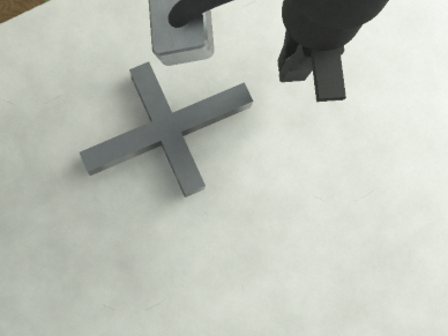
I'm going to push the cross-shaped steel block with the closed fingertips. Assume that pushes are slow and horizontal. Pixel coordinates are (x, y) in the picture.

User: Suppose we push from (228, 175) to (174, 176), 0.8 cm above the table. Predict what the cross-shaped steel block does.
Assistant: It slides, and turns clockwise by about 25° (seen from above).

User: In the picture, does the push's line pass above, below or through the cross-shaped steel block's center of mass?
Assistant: Below it
